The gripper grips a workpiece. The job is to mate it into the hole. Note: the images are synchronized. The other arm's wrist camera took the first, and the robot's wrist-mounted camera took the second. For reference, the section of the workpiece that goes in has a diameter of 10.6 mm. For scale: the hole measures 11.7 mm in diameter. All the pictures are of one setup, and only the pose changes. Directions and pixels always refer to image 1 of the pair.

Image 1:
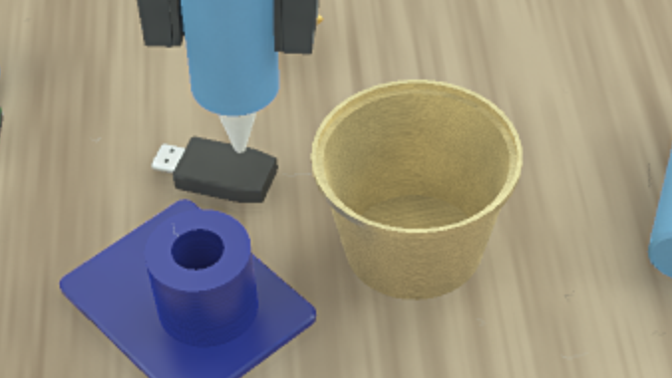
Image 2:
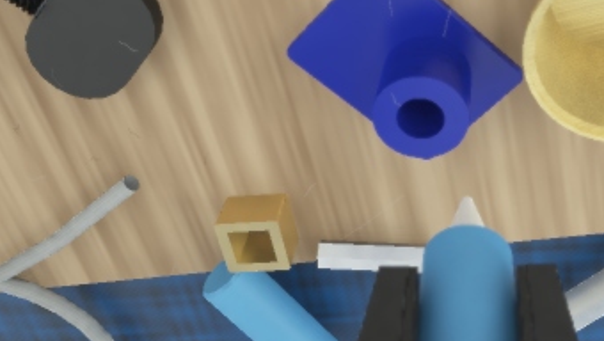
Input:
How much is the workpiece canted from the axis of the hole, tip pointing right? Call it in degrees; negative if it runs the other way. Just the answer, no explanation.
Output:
-2
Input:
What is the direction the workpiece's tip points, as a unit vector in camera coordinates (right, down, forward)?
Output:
[0.00, 0.57, 0.82]
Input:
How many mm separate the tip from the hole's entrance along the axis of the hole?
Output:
31 mm

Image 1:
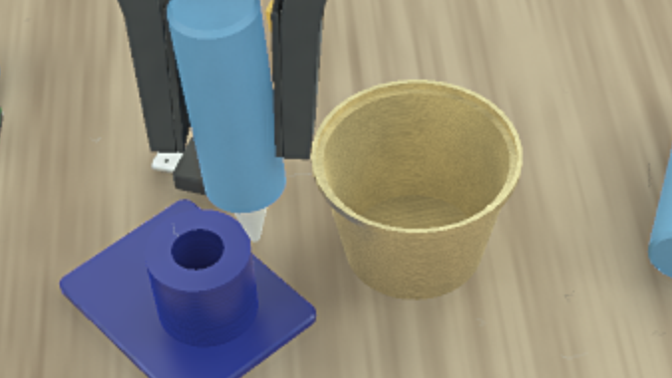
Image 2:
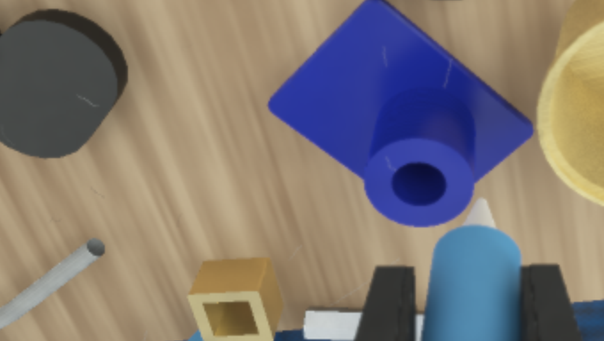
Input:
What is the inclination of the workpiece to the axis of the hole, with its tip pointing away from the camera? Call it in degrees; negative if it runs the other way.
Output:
-1
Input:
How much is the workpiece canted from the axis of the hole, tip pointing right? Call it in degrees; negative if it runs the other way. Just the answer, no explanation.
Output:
2
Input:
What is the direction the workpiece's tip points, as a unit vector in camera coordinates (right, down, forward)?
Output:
[0.08, 0.58, 0.81]
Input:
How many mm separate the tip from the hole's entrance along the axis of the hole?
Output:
5 mm

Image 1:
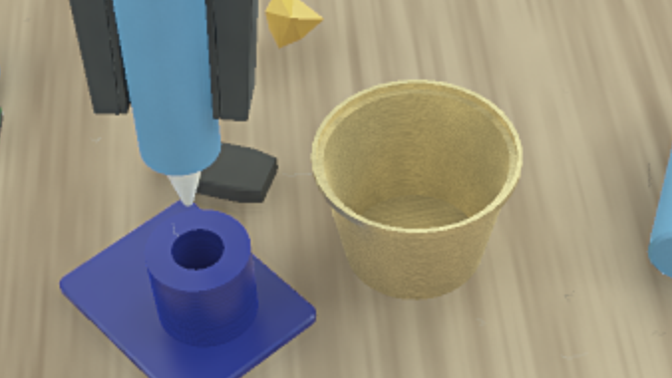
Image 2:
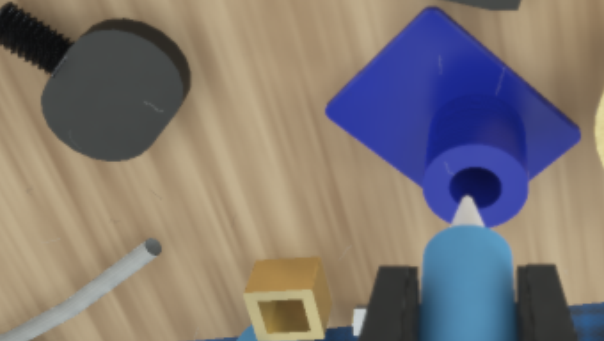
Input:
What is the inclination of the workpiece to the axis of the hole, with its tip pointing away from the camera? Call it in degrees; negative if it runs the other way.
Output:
0
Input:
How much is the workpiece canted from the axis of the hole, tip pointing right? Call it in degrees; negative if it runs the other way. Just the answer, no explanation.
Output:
-2
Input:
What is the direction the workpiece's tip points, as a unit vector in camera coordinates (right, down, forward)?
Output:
[0.01, 0.57, 0.82]
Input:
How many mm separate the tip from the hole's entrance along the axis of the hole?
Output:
10 mm

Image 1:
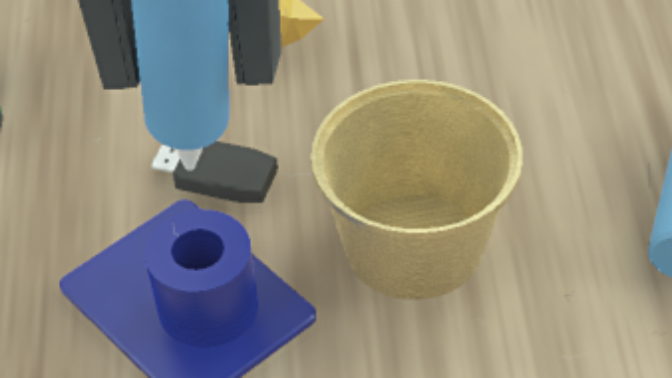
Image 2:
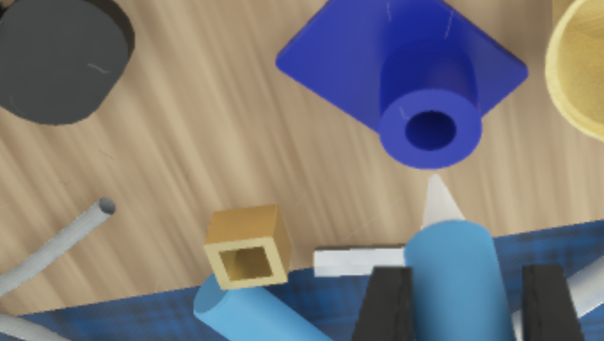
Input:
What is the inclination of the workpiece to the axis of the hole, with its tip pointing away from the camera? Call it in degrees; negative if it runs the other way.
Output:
9
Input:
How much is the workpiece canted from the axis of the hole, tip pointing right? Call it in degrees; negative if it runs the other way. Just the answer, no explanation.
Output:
-4
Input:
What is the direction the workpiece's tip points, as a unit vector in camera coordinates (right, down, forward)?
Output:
[-0.06, 0.44, 0.89]
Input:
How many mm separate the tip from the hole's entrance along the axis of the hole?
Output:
21 mm

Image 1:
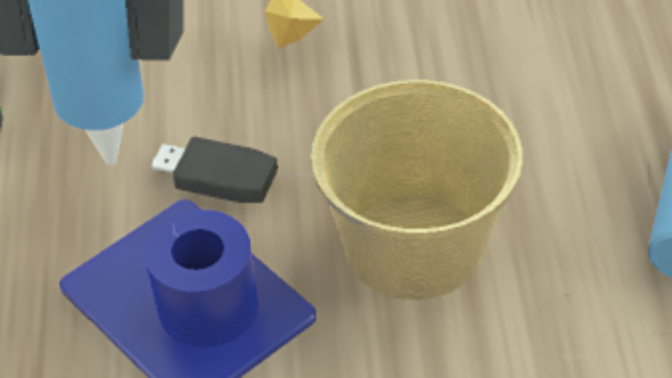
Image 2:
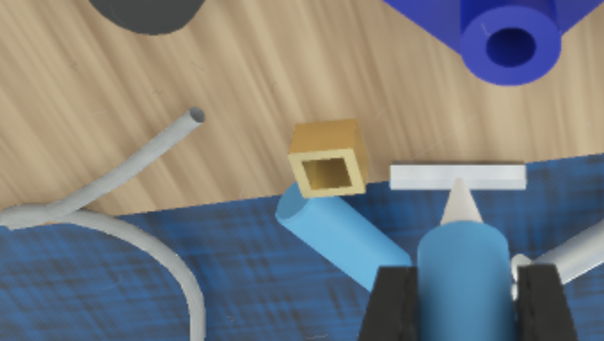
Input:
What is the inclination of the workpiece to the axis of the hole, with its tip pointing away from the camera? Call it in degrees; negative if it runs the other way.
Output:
2
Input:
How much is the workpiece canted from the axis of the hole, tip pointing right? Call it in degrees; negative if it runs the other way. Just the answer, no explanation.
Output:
-2
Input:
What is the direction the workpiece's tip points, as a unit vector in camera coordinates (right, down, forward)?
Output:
[0.00, 0.55, 0.83]
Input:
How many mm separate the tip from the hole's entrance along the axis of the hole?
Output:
34 mm

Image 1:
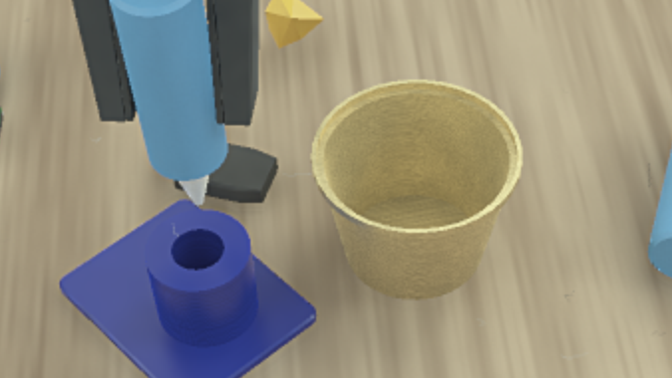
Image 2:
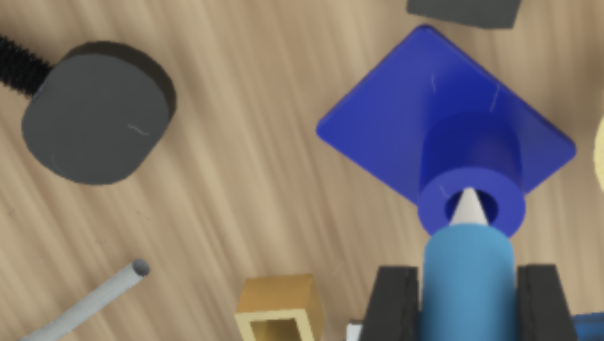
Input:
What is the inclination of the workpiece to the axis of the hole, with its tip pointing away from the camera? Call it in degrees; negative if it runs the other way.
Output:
3
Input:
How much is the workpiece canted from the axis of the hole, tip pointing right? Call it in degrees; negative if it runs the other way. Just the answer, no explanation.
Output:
1
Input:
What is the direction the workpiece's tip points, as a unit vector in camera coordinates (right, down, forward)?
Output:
[0.05, 0.53, 0.85]
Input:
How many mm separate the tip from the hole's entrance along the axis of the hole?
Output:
5 mm
